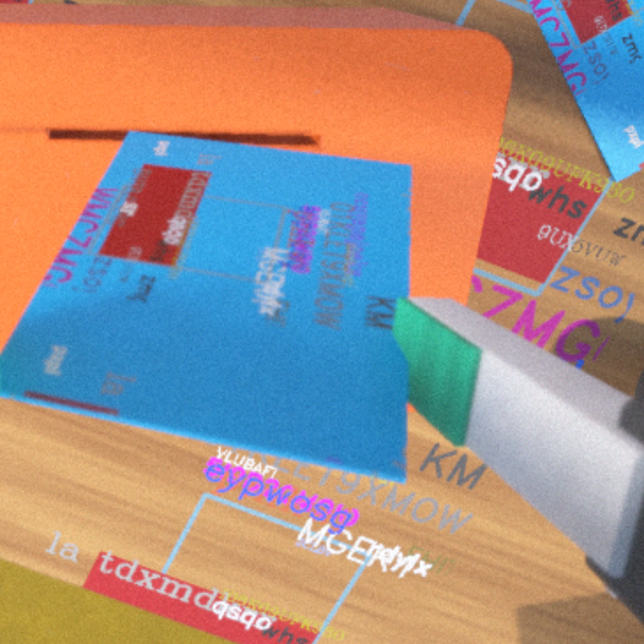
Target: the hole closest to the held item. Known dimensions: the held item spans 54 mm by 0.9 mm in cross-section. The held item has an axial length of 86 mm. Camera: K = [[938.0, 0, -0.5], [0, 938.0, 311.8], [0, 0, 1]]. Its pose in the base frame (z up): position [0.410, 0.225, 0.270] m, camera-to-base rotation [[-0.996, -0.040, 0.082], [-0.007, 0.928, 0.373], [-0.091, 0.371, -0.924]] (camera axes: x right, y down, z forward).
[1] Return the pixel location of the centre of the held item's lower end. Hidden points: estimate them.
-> [264, 148]
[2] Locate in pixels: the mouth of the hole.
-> [183, 137]
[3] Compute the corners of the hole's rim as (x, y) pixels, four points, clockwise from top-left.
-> [50, 129], [320, 136], [318, 146], [49, 139]
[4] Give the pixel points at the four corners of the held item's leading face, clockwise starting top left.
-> [136, 131], [404, 163], [403, 167], [136, 135]
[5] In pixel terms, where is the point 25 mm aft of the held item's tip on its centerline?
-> [246, 208]
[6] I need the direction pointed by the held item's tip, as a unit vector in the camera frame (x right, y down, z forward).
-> [0.34, -0.55, 0.76]
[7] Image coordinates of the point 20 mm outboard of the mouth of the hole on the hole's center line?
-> [192, 159]
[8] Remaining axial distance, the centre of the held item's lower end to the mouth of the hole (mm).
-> Can't tell exactly from nearly end-on: probably 0 to 15 mm. A side view would settle it.
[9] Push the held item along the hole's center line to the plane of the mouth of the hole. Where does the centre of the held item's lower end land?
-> [258, 141]
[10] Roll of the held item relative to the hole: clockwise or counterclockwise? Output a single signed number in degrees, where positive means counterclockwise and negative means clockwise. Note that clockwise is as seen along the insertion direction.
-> -0.9
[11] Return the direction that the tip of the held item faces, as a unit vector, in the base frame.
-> [-0.26, -0.23, -0.94]
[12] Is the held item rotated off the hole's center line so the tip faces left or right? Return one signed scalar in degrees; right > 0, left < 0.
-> 14.9
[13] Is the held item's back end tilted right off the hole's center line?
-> no
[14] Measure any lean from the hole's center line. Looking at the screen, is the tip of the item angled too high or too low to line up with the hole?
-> Too high
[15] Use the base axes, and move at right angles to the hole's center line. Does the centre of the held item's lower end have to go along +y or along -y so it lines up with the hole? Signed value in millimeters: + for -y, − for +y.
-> 0
